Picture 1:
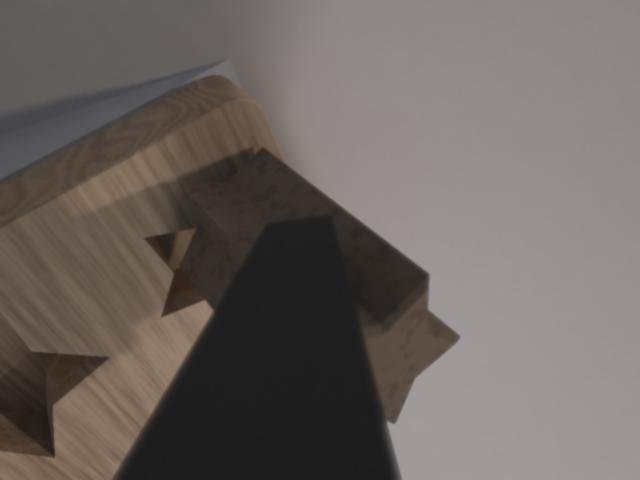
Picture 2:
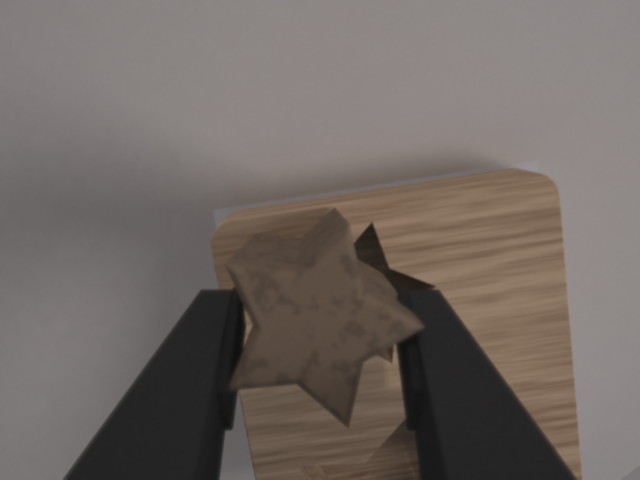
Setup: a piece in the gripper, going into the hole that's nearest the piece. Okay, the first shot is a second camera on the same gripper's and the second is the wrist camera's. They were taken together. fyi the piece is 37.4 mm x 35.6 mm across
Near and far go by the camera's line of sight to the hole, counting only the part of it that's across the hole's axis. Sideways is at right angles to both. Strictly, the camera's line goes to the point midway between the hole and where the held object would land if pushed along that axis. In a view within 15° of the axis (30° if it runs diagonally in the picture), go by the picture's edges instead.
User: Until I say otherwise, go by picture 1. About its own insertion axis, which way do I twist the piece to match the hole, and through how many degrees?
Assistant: Counterclockwise, through 9 degrees.
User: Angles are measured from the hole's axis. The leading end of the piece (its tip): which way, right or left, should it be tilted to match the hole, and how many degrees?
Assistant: Right, 5°
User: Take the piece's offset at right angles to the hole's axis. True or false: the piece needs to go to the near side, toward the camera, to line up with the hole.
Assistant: False
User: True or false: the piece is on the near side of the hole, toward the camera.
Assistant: True
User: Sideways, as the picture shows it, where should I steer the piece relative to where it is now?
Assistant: Further left
